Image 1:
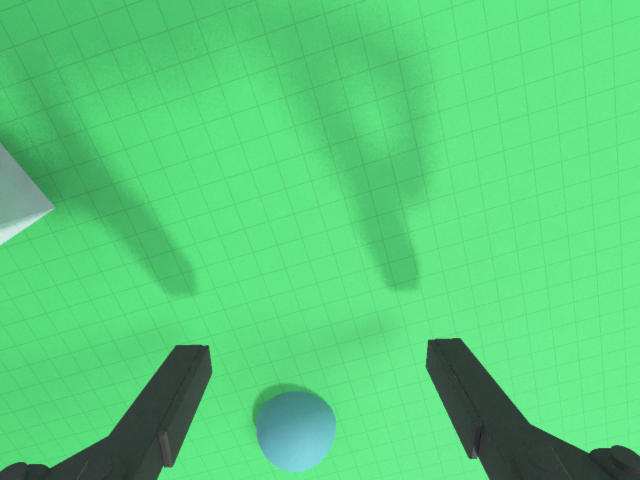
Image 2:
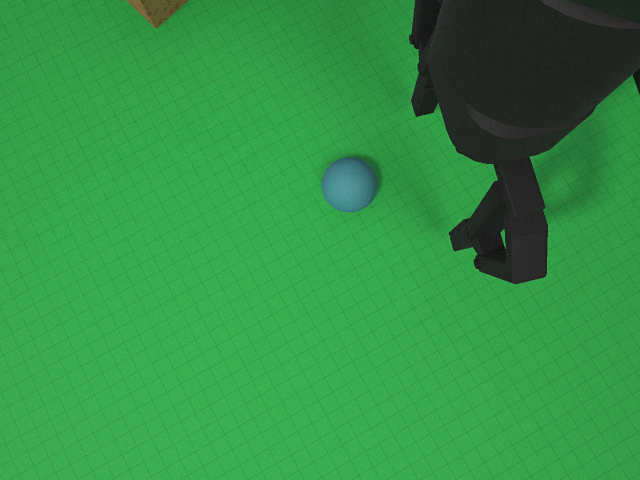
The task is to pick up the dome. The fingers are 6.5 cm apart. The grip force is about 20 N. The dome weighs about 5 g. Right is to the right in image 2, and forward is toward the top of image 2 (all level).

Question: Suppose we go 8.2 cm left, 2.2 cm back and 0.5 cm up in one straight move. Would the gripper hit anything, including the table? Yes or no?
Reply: No
